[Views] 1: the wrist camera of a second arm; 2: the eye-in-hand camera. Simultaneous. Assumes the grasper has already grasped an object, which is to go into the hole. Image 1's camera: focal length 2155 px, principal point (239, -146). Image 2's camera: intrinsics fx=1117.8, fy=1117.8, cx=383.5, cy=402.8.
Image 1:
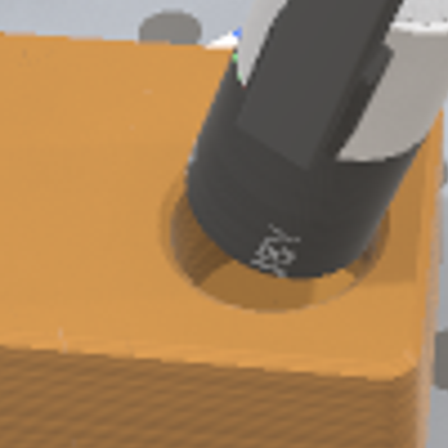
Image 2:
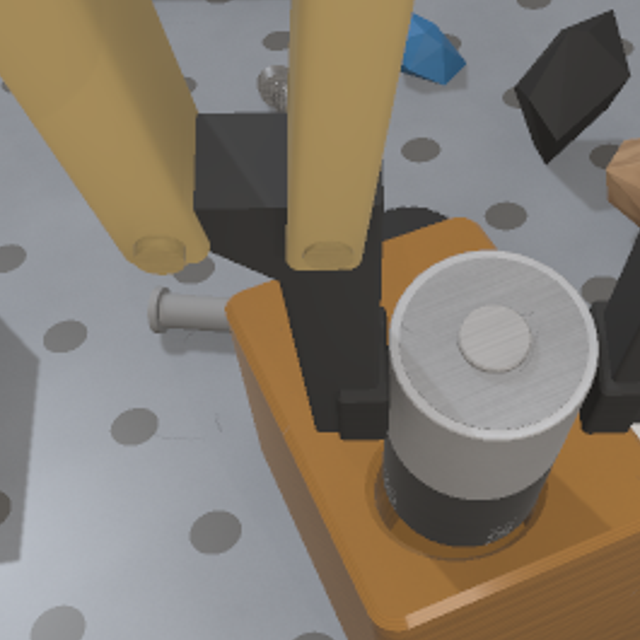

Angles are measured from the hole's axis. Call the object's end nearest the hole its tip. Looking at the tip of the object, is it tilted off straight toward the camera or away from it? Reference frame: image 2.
Away
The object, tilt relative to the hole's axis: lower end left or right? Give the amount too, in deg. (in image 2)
5.2° left
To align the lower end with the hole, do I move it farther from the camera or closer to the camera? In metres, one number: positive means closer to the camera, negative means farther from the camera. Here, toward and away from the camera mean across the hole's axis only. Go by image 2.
-0.0005
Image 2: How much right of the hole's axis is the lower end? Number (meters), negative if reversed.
0.0010
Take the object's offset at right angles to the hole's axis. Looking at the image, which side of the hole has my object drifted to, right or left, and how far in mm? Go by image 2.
Right, 1.0 mm
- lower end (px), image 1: (280, 196)
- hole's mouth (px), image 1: (273, 220)
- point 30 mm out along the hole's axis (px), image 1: (266, 58)
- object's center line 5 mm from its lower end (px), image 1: (291, 173)
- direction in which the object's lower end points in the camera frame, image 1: [-0.26, 0.69, 0.68]
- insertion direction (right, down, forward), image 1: [0.04, 0.77, 0.64]
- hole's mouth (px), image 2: (455, 482)
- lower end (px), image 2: (461, 471)
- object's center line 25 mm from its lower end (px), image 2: (475, 415)
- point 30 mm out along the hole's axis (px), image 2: (450, 363)
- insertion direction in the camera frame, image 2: [0.08, 0.64, 0.77]
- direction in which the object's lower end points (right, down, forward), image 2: [-0.02, 0.38, 0.93]
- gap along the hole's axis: 0.0040 m
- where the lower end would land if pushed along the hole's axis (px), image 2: (462, 485)
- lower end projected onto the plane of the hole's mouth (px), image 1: (281, 216)
